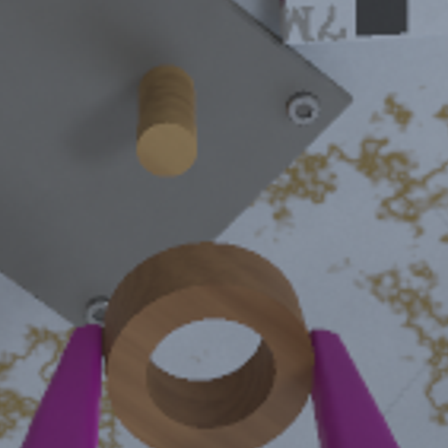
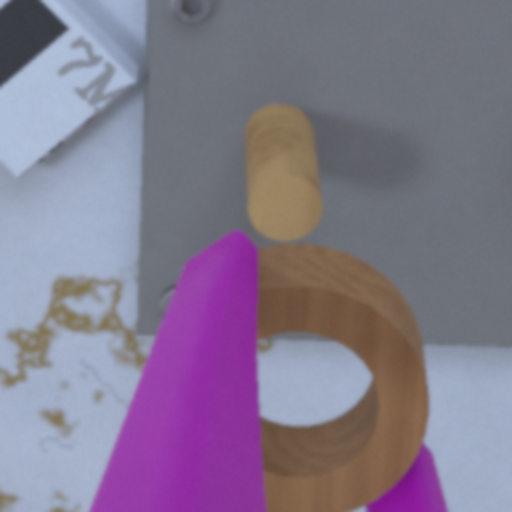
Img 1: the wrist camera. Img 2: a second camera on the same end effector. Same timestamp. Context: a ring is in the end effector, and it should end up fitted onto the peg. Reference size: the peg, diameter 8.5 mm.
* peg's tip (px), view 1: [166, 150]
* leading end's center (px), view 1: [202, 327]
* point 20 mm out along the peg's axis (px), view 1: [167, 222]
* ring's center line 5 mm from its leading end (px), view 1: [206, 352]
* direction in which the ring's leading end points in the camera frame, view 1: [-0.05, -0.37, 0.93]
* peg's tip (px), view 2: [285, 208]
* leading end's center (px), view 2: [298, 356]
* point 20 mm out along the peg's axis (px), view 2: [292, 296]
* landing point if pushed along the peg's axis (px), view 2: [282, 170]
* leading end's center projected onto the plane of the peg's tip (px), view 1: [195, 167]

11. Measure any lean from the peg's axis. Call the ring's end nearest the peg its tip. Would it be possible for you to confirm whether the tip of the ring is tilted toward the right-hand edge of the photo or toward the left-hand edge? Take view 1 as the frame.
It is tilted toward the left-hand edge.

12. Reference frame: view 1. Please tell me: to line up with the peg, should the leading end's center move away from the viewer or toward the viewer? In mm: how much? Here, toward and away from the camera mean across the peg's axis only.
2.8 mm toward

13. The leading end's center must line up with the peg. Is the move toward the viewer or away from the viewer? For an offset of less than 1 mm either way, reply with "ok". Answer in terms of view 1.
toward
